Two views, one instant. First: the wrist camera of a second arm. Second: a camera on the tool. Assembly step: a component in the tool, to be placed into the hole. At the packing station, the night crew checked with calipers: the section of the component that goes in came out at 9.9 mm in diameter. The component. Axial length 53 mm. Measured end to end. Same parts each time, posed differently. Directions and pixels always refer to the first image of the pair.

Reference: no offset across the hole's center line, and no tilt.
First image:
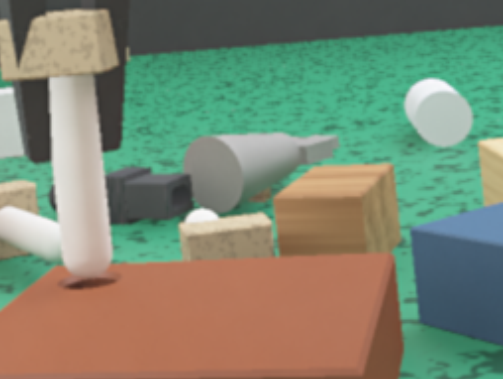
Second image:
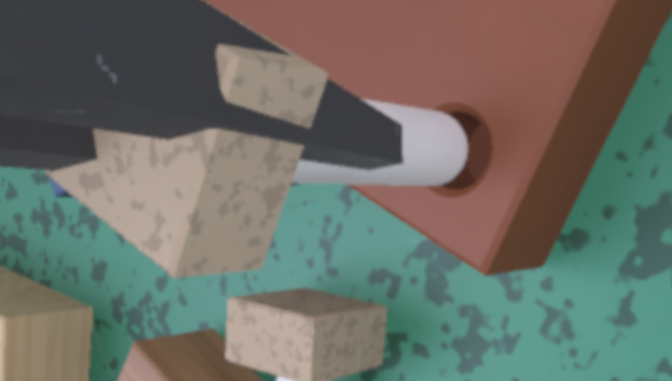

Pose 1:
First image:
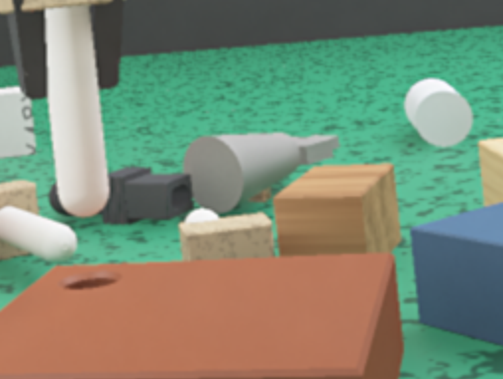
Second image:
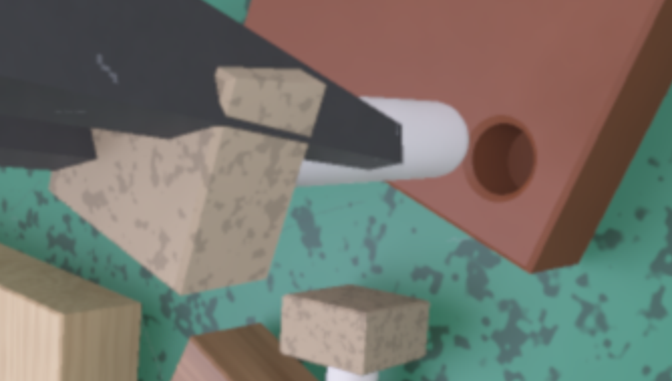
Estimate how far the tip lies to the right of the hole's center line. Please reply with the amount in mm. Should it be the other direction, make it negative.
0.6
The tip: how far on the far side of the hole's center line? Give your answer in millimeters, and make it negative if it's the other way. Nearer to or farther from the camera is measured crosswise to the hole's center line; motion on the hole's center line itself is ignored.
-2.3
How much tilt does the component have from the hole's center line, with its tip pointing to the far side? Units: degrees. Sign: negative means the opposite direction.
-2
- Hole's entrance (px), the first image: (90, 280)
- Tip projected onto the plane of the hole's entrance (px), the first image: (93, 282)
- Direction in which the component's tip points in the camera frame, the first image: [0.11, 0.99, -0.02]

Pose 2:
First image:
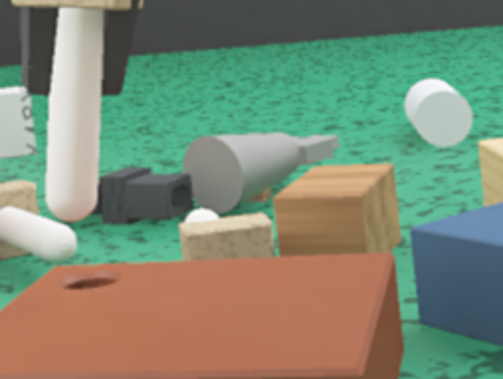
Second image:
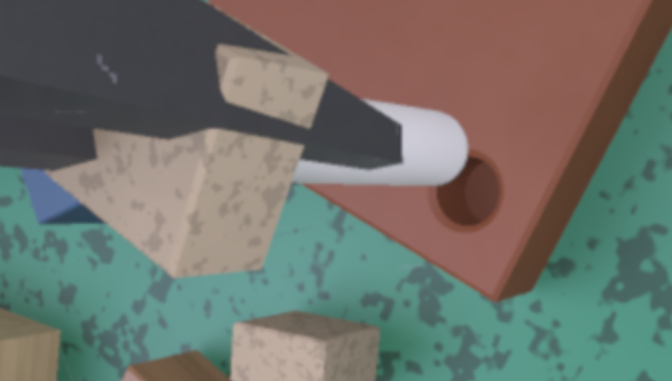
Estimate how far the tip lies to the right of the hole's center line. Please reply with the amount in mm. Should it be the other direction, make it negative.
-2.6
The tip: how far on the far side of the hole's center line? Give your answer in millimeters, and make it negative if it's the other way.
-5.9
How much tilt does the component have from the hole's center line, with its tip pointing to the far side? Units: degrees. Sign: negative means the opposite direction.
-1
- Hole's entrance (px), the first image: (90, 280)
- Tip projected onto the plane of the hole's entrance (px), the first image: (78, 289)
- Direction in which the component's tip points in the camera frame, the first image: [-0.04, 1.00, -0.02]
